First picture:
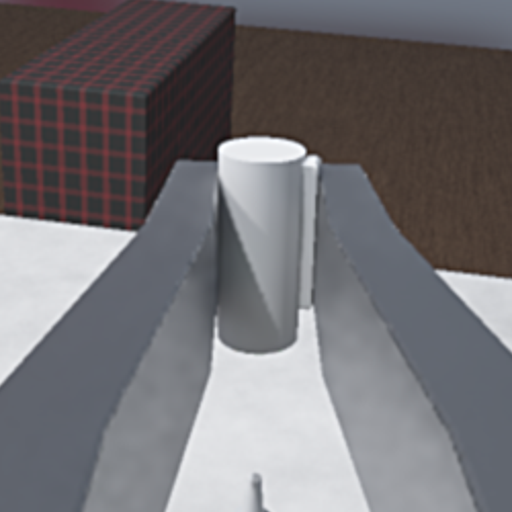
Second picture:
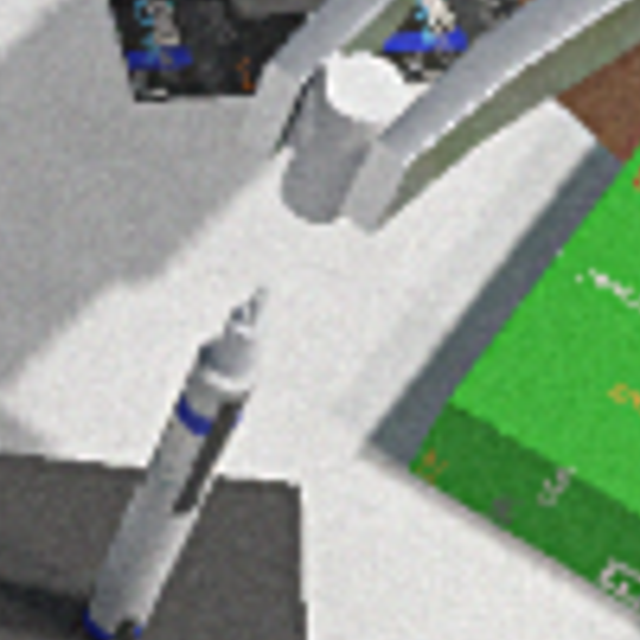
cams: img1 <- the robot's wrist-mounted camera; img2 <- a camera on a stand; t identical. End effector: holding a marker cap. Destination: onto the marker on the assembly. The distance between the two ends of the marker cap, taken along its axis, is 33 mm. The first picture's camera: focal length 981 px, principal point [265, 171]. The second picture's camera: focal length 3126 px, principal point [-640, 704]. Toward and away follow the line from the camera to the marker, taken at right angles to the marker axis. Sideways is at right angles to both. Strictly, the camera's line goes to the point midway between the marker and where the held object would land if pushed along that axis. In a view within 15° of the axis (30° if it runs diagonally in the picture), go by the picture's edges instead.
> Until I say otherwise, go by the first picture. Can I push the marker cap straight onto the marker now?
No. Tilt the marker cap's back end 4° to the near side, pivoting on its bottom. Move the marker cap 0.9 mm right and 1.1 mm to the far side. Then guide it straight on.
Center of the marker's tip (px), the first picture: [254, 477]
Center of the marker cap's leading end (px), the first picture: [257, 336]
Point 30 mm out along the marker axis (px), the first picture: [262, 334]
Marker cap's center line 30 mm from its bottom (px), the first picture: [261, 168]
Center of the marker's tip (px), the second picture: [263, 290]
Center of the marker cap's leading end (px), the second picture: [315, 193]
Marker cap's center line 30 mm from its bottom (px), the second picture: [360, 97]
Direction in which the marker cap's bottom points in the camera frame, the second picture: [0.02, 0.41, 0.91]
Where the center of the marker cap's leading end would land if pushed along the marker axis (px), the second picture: [271, 290]
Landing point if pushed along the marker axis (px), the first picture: [249, 481]
